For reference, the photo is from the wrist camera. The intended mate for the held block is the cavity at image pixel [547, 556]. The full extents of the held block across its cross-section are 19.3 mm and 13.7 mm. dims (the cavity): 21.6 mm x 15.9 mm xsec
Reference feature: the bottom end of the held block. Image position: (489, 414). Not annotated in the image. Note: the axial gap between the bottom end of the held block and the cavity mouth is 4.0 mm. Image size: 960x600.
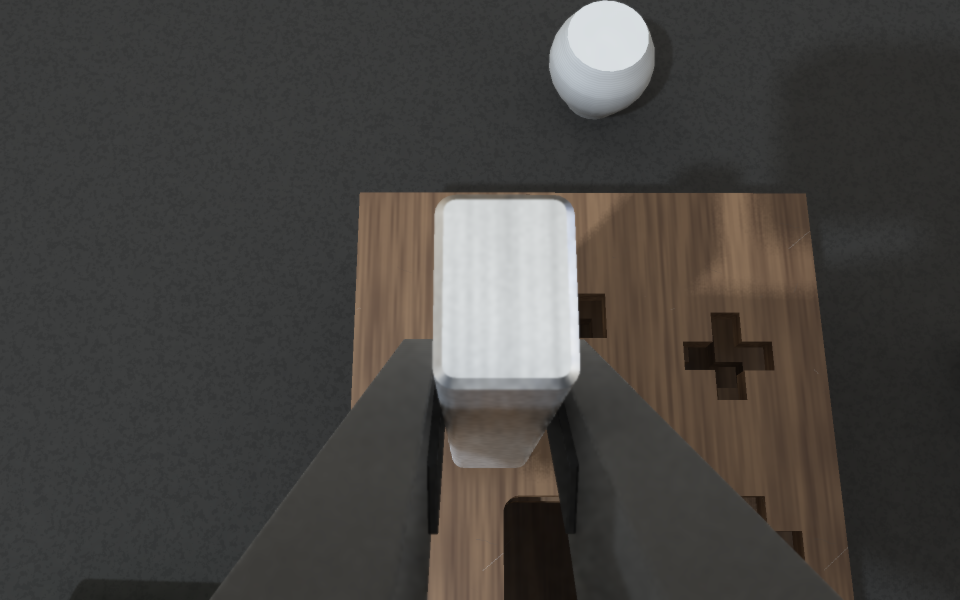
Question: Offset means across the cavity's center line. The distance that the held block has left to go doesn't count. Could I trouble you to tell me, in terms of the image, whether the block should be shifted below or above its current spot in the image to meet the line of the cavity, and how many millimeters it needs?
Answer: Below, 24.9 mm
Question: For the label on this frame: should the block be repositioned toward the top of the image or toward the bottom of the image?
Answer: Bottom
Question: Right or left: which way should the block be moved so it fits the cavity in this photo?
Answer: right
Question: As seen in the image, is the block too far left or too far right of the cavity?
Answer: Too far left
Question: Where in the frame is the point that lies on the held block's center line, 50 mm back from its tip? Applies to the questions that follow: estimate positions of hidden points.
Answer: (497, 354)
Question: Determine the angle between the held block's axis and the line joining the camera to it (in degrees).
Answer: 9 deg
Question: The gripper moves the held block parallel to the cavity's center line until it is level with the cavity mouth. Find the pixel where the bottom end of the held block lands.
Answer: (489, 418)
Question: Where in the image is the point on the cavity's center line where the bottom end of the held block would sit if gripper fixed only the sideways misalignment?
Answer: (549, 556)
